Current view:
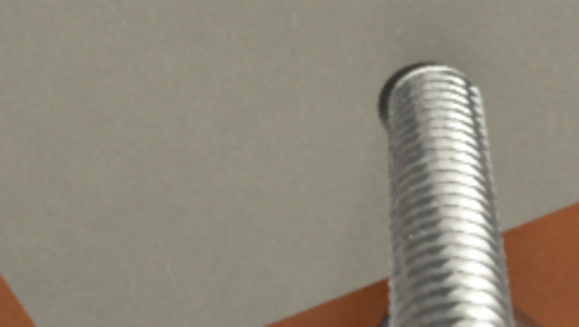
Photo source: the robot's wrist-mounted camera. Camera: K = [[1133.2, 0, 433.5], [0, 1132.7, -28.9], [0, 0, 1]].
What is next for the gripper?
Swing the held screw's tail end 8° toward the viewer, pivoting on its tip. Move the held screw 0.9 mm to the left and 1.2 mm away from the viewer. Then slide it straight in.
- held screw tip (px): (435, 102)
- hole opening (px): (426, 106)
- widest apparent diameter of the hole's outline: 97 px
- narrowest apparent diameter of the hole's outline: 86 px
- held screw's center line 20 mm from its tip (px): (444, 232)
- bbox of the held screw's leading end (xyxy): [388, 63, 481, 140]
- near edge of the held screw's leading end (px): (432, 63)
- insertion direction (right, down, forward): [-0.04, -0.34, 0.94]
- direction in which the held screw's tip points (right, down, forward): [-0.04, -0.47, 0.88]
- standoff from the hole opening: 1.7 mm
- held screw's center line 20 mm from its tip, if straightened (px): (444, 206)
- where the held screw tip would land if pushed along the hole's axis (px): (434, 95)
